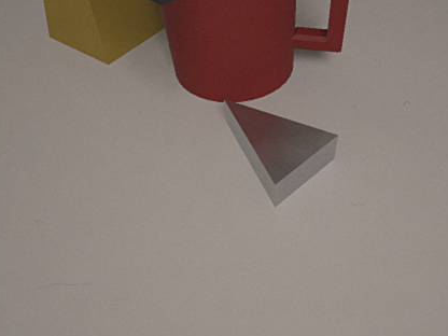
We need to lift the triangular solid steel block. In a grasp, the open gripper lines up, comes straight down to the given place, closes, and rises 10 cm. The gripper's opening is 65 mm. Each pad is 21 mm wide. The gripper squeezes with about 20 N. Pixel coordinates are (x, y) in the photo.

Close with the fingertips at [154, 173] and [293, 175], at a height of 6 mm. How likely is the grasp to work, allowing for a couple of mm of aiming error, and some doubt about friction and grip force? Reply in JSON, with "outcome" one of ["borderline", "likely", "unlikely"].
{"outcome": "unlikely"}
